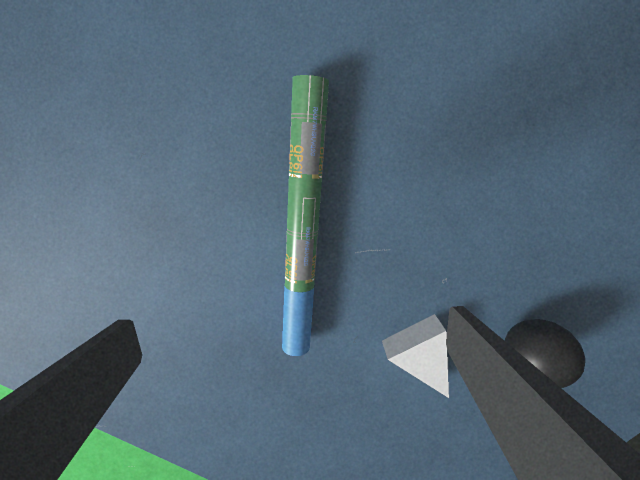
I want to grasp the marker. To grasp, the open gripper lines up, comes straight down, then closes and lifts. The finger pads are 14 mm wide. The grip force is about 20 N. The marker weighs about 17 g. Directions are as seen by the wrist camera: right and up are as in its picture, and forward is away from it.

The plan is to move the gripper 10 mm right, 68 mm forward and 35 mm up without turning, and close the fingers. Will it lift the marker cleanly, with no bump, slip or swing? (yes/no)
yes

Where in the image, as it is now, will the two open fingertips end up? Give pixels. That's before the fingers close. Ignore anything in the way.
(238, 227) and (409, 220)

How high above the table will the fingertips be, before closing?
5 mm
